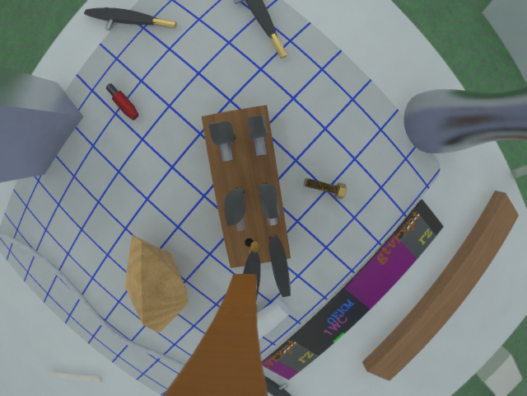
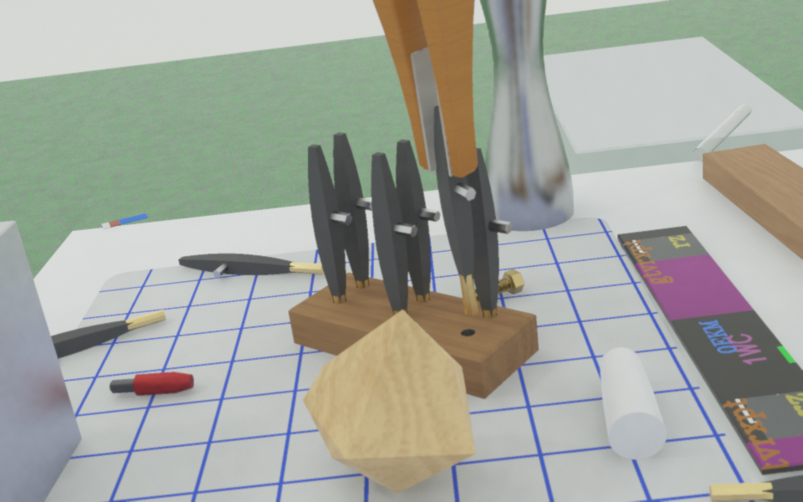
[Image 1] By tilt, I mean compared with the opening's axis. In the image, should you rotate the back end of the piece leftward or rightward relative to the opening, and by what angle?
Rightward, 3°

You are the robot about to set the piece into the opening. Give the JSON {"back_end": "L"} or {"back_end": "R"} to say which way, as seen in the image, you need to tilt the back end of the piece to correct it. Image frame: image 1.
{"back_end": "R"}

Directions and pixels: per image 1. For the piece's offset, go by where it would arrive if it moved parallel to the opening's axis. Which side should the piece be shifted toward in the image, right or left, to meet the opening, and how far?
Left, 3.5 mm

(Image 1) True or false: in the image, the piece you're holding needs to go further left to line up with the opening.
True

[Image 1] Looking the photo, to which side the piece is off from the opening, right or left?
Right

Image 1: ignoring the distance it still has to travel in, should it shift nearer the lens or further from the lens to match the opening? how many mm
further from the lens, 0.7 mm
